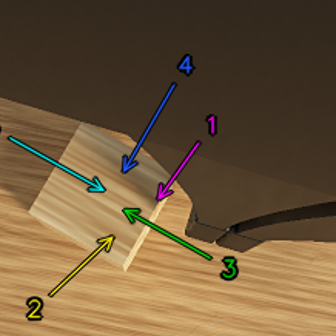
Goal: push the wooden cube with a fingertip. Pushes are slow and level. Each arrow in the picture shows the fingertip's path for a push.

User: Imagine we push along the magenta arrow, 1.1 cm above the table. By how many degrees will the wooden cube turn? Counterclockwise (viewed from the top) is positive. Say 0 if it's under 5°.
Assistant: -21

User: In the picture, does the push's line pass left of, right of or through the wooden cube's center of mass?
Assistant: Right of it

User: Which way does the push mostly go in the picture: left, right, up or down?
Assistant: down
